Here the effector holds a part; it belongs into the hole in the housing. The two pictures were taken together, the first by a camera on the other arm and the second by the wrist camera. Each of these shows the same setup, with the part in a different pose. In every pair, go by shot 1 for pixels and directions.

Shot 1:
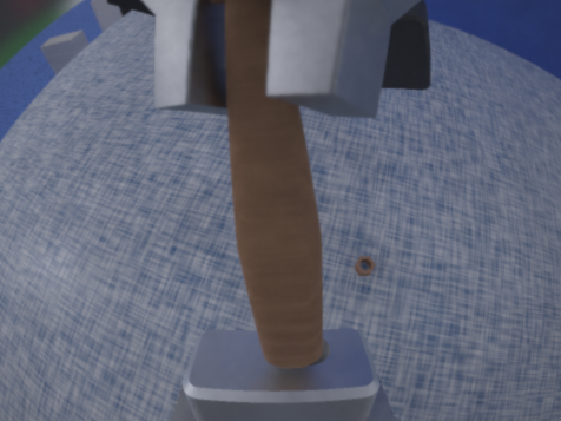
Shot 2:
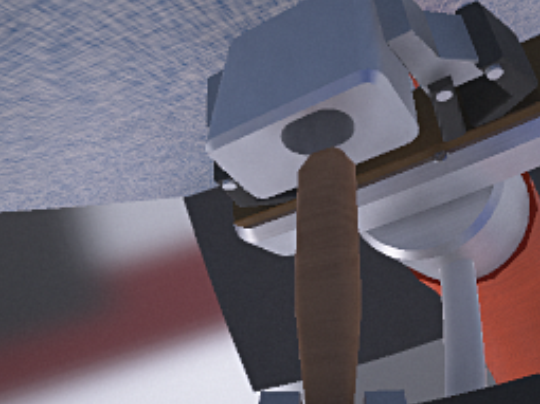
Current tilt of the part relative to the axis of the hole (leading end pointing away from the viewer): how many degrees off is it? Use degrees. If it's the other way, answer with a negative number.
10
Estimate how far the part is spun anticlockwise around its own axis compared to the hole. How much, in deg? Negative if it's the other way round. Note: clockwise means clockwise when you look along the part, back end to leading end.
-1
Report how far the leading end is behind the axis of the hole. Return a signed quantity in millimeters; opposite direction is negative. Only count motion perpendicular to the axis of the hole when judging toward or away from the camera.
-5.6
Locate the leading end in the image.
(293, 359)
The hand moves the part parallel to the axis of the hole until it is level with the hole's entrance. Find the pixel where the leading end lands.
(293, 364)
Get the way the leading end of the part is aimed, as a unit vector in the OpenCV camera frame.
[0.10, 0.86, 0.51]

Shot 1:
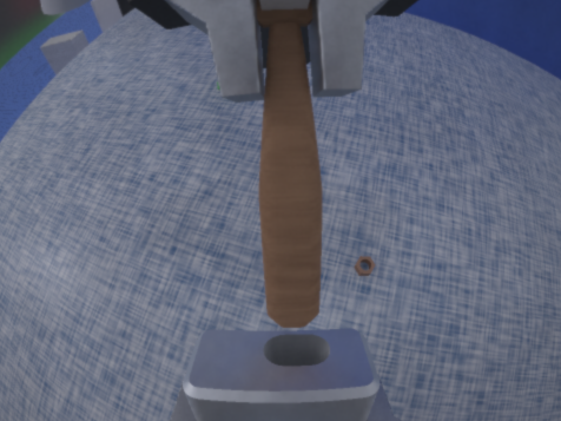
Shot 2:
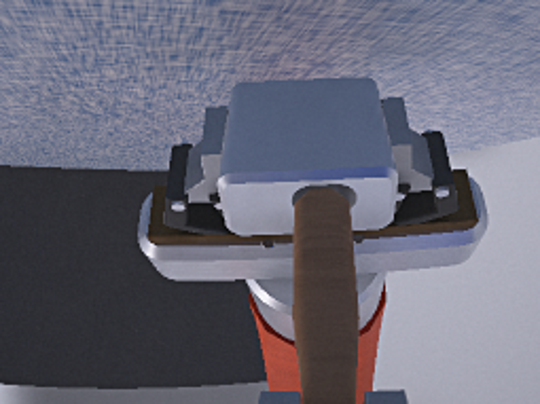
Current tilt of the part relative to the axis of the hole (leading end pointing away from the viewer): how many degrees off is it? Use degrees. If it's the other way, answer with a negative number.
0
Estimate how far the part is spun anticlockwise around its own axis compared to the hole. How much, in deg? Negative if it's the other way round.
0
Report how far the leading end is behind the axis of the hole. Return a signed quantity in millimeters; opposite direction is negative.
6.3
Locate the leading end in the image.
(293, 321)
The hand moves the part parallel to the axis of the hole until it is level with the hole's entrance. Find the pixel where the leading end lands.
(293, 333)
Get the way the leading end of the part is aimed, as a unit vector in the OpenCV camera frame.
[0.04, 0.93, 0.36]

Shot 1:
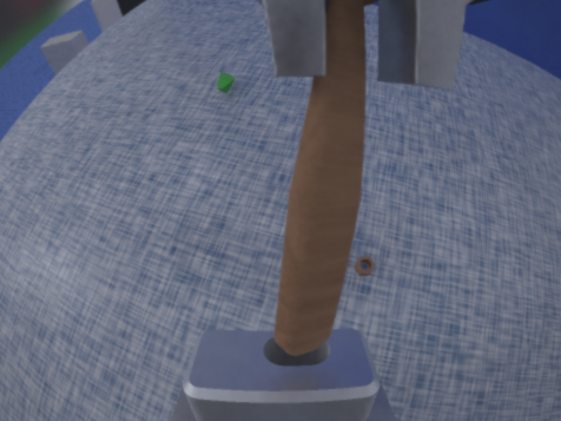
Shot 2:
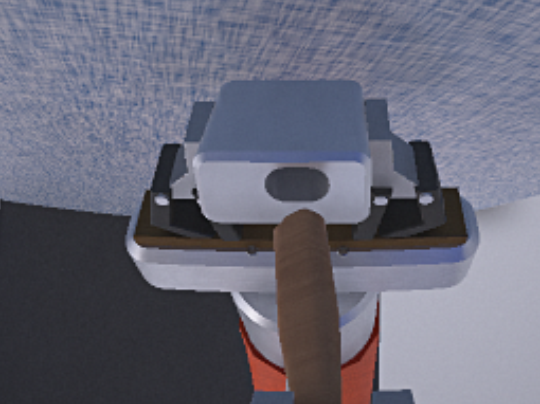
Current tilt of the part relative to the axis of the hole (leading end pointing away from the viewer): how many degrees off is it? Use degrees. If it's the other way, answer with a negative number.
-1
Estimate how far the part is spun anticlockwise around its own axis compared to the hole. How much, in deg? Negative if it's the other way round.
27
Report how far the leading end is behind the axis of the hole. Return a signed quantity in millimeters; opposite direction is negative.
-5.6
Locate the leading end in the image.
(300, 346)
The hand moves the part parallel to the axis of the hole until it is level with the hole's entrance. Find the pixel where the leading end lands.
(300, 365)
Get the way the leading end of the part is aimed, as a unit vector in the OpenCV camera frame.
[-0.09, 0.93, 0.35]

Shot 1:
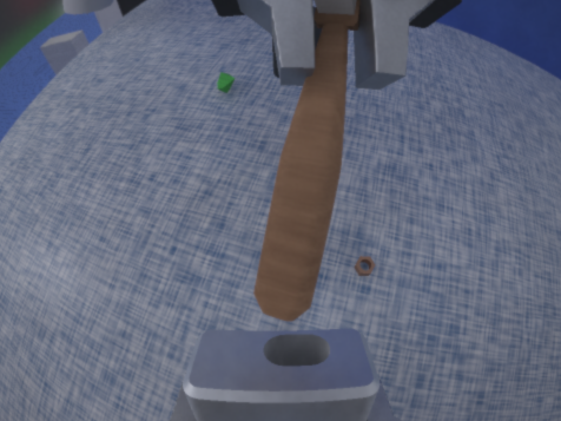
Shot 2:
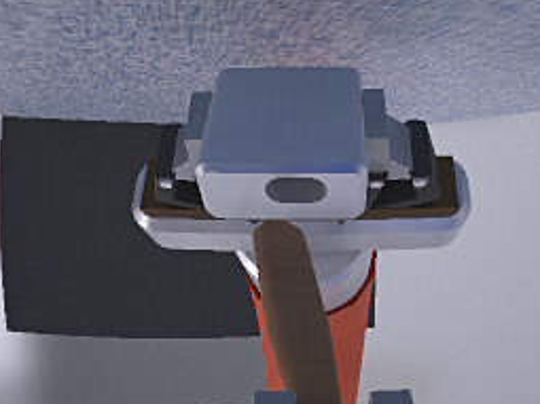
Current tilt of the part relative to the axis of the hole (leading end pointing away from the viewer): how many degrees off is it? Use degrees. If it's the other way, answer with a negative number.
-16
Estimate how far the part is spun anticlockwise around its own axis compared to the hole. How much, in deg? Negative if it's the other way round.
-20
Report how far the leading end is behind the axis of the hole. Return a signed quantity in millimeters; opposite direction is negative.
-0.3
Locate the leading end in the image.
(278, 314)
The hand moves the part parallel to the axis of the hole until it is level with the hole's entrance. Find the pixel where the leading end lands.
(279, 350)
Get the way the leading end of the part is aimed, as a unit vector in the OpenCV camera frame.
[-0.20, 0.98, 0.09]

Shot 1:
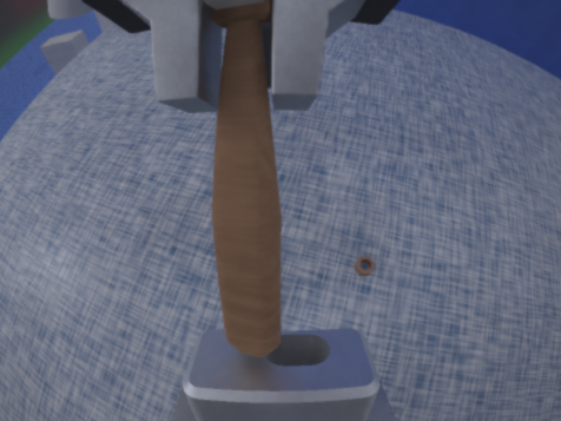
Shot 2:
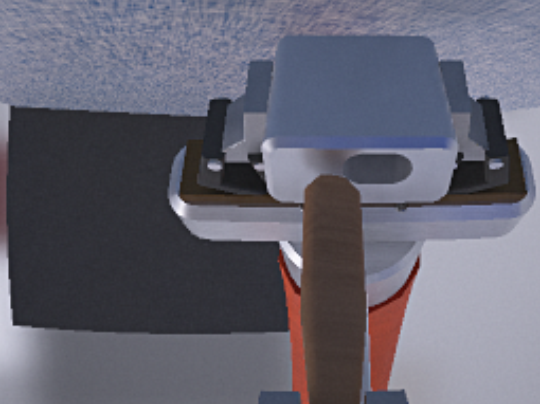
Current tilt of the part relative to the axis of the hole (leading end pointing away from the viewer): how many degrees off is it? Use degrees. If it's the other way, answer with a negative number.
0
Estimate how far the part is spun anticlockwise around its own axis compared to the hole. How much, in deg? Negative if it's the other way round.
-16
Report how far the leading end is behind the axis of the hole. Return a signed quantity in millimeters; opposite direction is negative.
-1.6
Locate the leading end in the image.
(253, 348)
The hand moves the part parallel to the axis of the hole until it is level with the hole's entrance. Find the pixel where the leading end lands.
(254, 354)
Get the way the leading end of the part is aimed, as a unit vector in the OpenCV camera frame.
[0.00, 0.94, 0.35]

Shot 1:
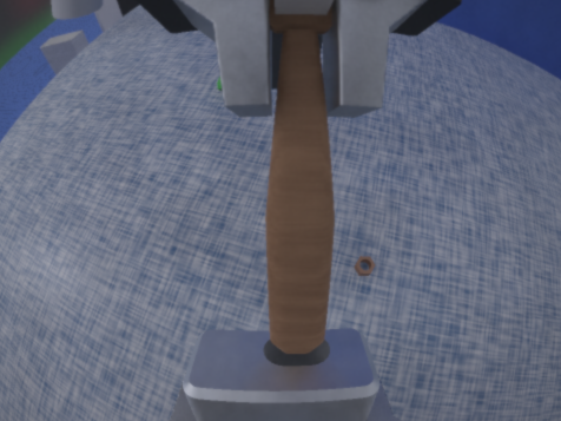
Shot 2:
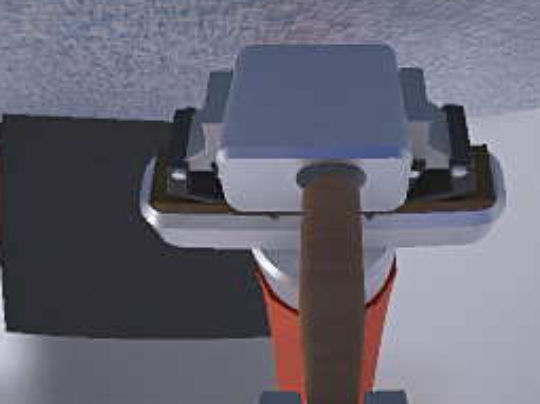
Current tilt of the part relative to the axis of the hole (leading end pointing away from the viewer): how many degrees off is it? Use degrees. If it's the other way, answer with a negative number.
0
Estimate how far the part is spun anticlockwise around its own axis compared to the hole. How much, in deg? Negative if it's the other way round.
0
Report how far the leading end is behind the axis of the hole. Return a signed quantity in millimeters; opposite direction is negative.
0.0
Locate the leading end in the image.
(297, 347)
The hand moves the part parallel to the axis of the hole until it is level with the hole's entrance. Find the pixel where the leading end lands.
(296, 349)
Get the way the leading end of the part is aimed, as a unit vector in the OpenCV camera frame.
[0.01, 0.93, 0.36]
